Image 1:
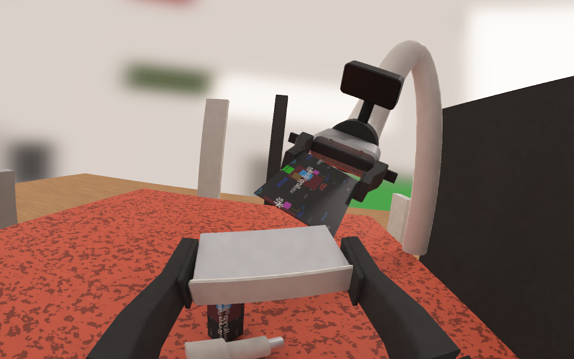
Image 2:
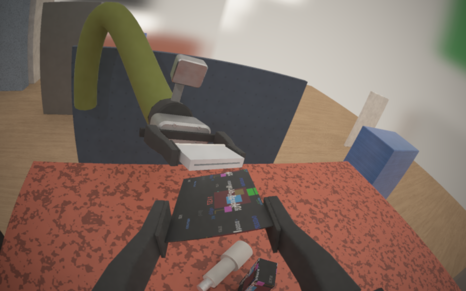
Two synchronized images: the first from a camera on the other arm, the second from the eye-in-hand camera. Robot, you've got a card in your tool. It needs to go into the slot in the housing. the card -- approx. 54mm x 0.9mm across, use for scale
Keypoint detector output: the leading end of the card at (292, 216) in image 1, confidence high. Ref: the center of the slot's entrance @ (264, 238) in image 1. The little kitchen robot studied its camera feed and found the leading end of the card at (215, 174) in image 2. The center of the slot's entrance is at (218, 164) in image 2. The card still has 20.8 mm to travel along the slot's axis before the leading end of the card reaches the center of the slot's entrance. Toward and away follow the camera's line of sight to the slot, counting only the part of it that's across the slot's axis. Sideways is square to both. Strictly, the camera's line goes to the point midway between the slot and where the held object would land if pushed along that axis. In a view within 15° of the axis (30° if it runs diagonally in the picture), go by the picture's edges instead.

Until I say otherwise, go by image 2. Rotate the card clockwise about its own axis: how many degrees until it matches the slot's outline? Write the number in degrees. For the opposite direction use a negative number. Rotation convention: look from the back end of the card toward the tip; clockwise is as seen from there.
21
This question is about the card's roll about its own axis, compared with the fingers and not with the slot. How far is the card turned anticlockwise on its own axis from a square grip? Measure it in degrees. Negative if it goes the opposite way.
8
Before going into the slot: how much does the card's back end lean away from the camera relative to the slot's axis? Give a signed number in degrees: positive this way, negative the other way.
-32
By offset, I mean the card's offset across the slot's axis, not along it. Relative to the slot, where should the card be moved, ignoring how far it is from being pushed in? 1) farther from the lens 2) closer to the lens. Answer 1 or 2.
1
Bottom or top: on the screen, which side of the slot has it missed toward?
bottom
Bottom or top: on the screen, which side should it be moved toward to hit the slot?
top
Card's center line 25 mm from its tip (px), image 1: (307, 197)
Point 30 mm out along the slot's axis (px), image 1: (259, 211)
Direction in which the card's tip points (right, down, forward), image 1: [-0.39, 0.37, -0.84]
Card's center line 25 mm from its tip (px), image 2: (215, 186)
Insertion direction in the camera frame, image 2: [-0.61, -0.35, 0.71]
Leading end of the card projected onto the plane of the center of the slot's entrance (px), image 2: (202, 164)
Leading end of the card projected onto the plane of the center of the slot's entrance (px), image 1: (300, 234)
